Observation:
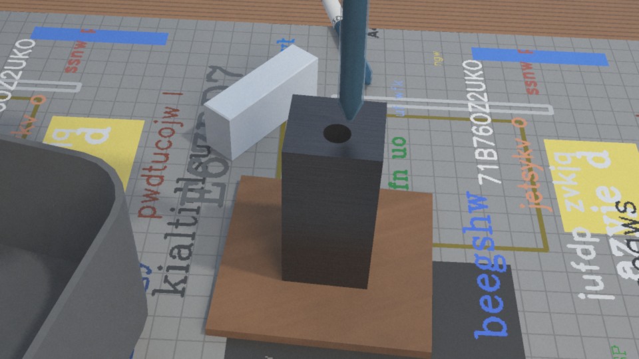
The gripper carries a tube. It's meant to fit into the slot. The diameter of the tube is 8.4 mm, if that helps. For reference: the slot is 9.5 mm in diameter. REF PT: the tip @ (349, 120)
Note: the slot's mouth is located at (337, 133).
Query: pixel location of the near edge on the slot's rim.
(336, 143)

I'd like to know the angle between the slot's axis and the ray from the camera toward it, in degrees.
47 degrees

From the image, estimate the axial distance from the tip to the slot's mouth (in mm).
5.5 mm

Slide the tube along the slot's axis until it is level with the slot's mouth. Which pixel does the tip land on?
(348, 132)

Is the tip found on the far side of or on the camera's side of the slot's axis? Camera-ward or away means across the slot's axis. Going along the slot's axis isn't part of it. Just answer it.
Far side

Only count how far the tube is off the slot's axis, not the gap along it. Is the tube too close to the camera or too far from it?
Too far

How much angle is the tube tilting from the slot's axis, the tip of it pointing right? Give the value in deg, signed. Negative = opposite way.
1

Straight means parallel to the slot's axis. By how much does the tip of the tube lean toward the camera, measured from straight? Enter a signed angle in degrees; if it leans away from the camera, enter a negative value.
5°

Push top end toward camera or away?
toward

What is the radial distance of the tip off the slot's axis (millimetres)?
3.8 mm
